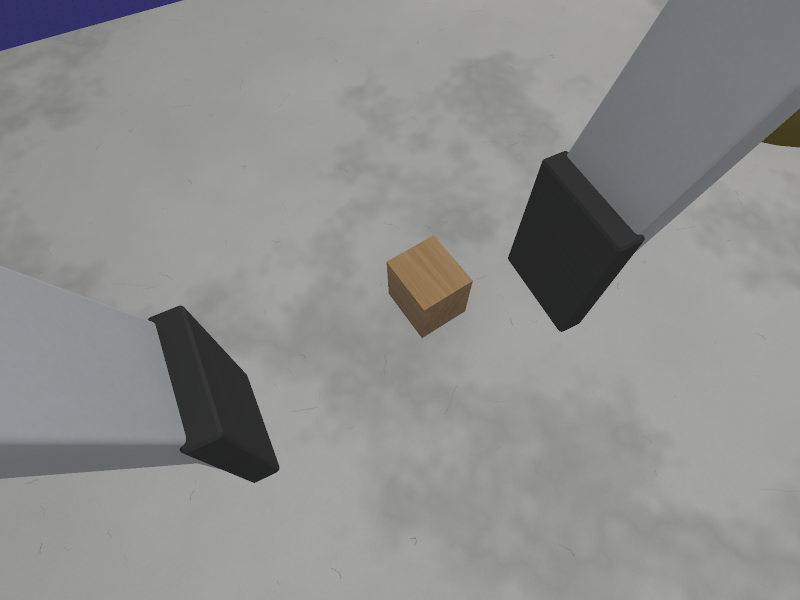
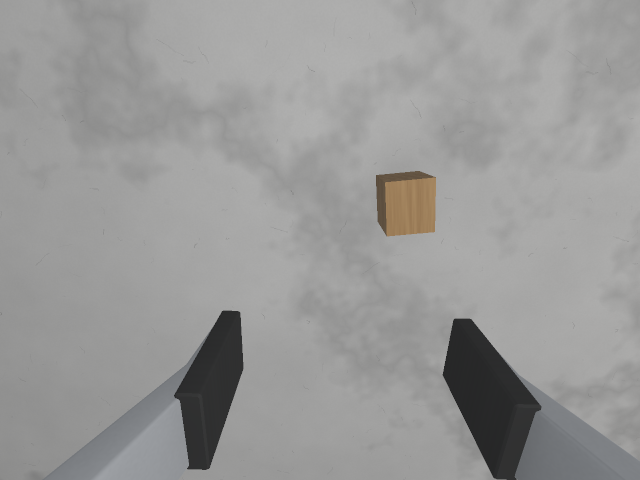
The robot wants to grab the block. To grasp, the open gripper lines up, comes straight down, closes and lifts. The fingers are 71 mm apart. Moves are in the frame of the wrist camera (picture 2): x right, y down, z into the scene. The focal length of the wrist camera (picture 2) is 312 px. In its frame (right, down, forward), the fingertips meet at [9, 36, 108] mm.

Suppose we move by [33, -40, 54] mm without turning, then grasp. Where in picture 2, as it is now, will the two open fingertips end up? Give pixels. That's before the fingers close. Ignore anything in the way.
[332, 230] and [469, 234]

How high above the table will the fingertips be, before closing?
3 mm

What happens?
It's held firmly, and lifts cleanly.
